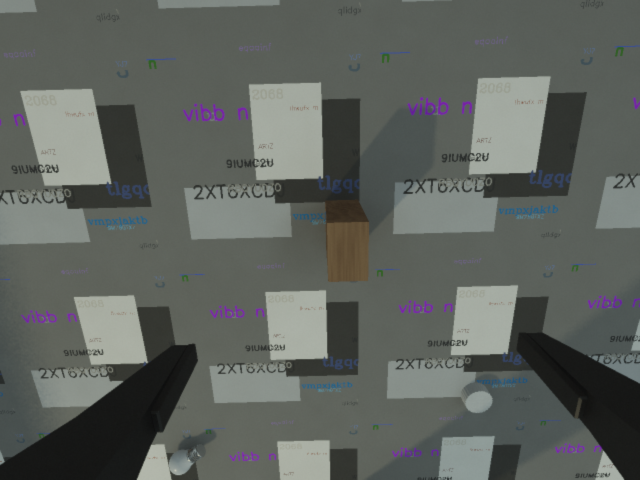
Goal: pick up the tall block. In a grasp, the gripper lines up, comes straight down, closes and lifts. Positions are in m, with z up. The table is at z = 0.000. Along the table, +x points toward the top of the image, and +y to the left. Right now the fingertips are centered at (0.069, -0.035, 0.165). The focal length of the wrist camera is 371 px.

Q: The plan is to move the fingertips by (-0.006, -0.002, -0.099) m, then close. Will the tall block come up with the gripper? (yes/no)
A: no

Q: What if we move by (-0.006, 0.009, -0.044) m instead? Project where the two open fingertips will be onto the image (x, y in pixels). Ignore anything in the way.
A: (208, 303) and (442, 295)

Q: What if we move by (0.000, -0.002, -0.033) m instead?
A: (228, 303) and (481, 294)
